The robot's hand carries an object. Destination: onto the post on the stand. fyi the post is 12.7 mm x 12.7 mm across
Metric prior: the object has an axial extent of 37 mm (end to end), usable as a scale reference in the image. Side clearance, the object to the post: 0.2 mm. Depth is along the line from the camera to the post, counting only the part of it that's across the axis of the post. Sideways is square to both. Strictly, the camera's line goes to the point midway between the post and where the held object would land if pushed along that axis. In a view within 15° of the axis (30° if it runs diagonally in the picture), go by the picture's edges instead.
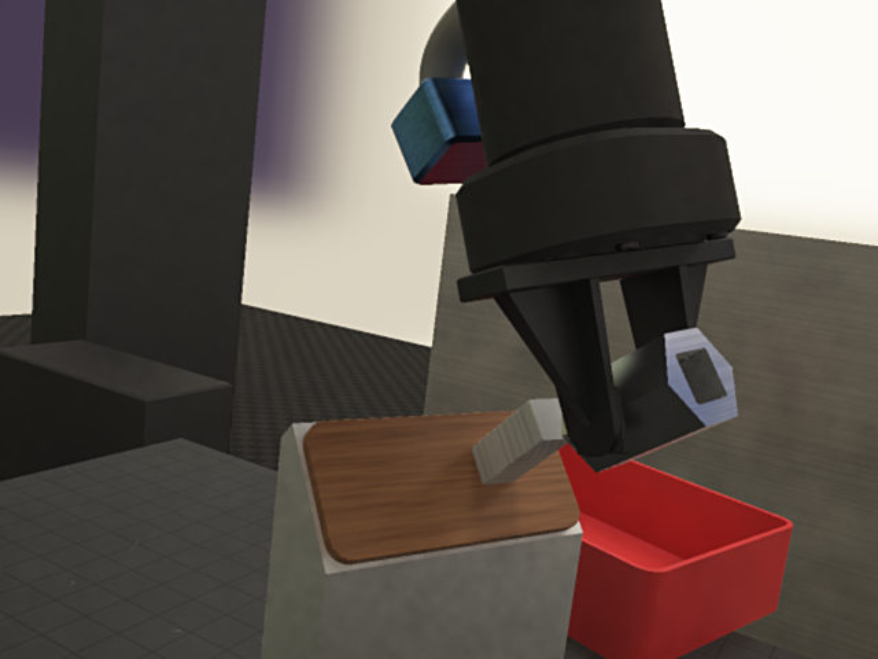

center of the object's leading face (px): (594, 426)
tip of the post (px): (552, 418)
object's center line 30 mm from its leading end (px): (678, 386)
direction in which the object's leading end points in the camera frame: [-0.55, 0.41, 0.73]
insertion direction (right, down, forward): [-0.48, 0.51, 0.71]
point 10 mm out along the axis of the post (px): (573, 402)
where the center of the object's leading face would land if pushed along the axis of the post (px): (565, 446)

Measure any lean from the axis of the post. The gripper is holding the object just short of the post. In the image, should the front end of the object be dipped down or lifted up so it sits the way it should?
down

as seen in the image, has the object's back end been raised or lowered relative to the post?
it's been lowered.

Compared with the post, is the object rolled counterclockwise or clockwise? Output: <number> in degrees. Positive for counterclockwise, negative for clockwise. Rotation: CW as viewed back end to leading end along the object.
10

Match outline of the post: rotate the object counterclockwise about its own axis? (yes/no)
no
